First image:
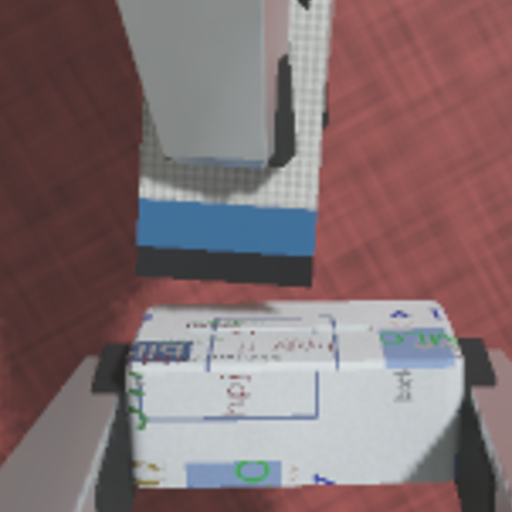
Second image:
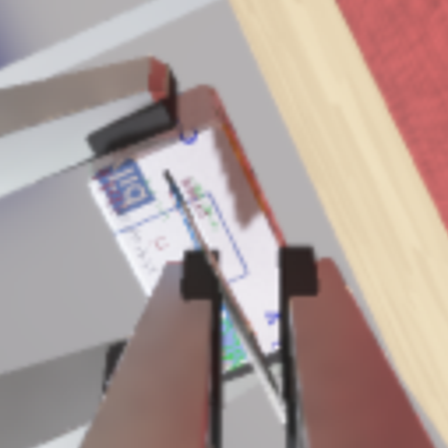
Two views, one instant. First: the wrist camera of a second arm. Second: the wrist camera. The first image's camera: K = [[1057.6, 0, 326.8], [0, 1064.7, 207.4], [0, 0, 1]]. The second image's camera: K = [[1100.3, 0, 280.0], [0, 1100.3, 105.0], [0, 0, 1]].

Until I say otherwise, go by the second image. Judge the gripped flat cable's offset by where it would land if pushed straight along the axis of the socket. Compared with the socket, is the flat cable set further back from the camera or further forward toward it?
Further forward

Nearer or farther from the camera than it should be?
nearer

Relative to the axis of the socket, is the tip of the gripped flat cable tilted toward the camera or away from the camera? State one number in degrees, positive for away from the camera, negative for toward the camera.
-2

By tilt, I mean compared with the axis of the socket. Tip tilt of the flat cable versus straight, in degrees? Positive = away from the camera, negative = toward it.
-2°

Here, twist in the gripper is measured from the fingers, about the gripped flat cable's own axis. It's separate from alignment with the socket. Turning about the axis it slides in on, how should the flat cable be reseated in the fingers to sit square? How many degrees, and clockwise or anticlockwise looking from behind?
18 degrees clockwise

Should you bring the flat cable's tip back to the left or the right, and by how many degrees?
The right, 9°

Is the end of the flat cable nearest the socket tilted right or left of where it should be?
left

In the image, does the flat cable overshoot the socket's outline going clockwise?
Yes.
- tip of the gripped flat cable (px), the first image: [224, 281]
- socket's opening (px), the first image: [280, 330]
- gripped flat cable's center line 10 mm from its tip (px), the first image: [228, 203]
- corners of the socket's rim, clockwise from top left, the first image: [192, 329], [368, 326], [369, 330], [191, 333]
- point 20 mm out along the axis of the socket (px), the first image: [278, 179]
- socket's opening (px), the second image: [204, 250]
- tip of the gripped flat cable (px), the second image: [192, 233]
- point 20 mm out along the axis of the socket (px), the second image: [220, 322]
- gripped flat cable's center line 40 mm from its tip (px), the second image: [280, 401]
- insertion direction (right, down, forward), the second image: [-0.17, -0.37, 0.91]
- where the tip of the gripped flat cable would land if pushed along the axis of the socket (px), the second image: [187, 212]
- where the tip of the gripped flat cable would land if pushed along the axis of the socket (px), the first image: [225, 330]
